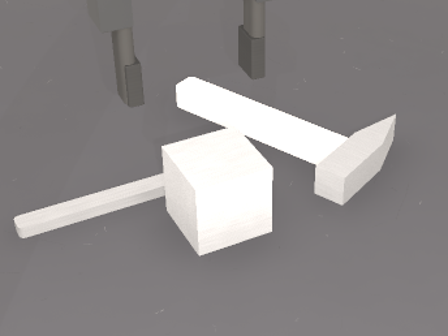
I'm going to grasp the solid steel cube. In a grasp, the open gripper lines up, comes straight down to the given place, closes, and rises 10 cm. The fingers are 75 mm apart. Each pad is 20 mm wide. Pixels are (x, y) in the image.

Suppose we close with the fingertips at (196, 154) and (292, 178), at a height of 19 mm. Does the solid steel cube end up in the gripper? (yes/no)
no
